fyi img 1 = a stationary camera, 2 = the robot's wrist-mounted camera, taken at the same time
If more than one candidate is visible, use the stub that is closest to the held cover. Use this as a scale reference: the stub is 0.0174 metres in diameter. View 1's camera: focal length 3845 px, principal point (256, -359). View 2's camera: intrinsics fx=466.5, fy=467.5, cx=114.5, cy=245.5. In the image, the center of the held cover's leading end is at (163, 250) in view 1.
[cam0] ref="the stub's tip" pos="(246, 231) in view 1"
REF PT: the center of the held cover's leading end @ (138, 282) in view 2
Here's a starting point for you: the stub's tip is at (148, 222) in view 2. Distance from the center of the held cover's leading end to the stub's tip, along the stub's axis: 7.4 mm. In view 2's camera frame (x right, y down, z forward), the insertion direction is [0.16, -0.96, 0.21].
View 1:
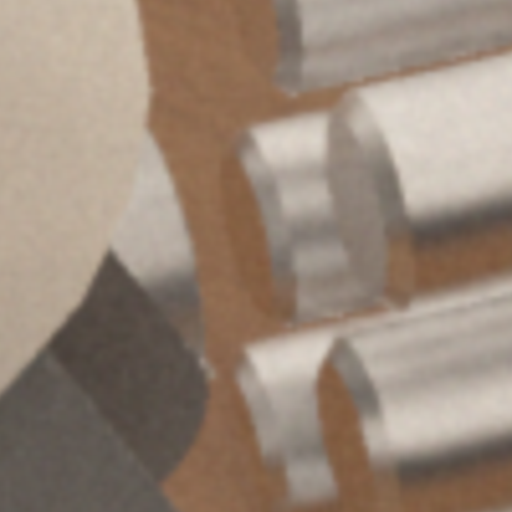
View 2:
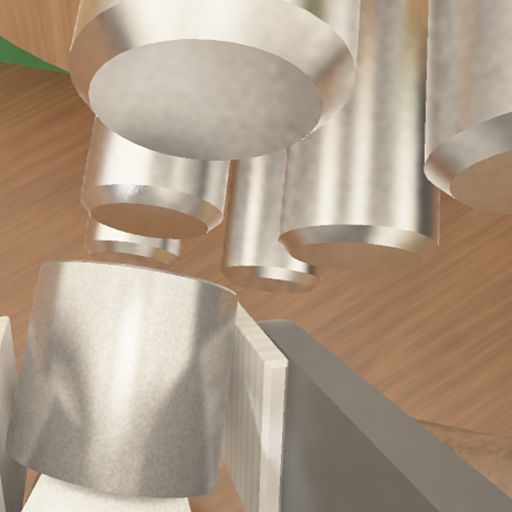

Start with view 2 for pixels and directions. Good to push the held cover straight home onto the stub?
Yes. It's lined up and straight, so push it straight on.
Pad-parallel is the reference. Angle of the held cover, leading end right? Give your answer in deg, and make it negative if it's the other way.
+15
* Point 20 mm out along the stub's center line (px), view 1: (21, 284)
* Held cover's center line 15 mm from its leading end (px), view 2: (117, 415)
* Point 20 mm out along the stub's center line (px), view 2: (122, 393)
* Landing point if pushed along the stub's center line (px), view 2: (147, 222)
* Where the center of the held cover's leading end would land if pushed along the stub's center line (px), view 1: (245, 231)
